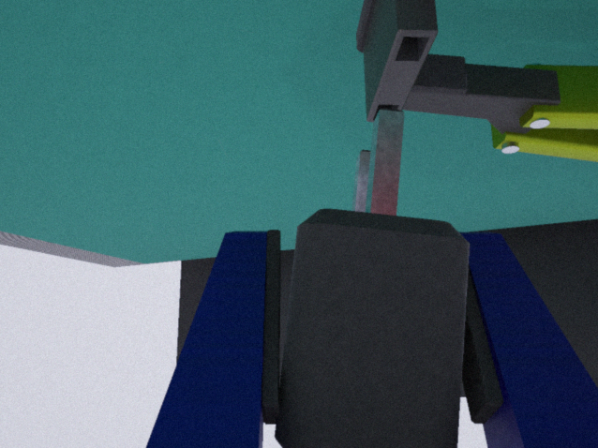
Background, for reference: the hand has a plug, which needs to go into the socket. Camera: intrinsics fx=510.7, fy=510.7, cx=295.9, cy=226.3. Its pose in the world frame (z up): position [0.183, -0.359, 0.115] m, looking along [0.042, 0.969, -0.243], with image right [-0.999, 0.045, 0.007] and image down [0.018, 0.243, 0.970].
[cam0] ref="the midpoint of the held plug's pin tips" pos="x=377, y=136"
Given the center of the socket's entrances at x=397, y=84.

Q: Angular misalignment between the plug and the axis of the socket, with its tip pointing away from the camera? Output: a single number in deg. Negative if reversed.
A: -7

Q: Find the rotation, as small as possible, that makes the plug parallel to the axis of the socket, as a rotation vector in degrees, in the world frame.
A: [8, -7, 0]

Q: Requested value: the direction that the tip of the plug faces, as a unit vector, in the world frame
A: [-0.12, -0.09, -0.99]

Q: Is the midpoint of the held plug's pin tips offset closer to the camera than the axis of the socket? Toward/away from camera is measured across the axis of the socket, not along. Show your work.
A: Tip at x=377, y=136, socket at x=397, y=84
Gap along the axis ≈ 12.2 mm
Pushed straight in, it lands at x=374, y=79
Its miss has a component of 7.1 px closer to the camera
Scale that way ≈ 2.84 px/mm
Offset = 7.1 / 2.84 = 2.5 mm
=> yes

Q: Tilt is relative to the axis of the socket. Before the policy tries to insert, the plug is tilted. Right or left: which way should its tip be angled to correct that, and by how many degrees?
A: Left, 8 degrees

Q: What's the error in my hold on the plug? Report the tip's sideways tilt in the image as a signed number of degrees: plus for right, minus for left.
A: 8°

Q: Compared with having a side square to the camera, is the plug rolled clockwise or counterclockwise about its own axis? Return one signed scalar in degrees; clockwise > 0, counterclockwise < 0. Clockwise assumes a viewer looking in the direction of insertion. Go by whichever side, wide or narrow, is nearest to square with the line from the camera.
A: +8

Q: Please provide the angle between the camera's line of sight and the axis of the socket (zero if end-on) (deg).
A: 58°

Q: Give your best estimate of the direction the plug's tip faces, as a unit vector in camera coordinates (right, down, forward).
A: [0.11, -0.98, 0.15]

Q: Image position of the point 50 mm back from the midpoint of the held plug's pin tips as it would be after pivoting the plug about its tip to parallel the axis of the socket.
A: x=392, y=424
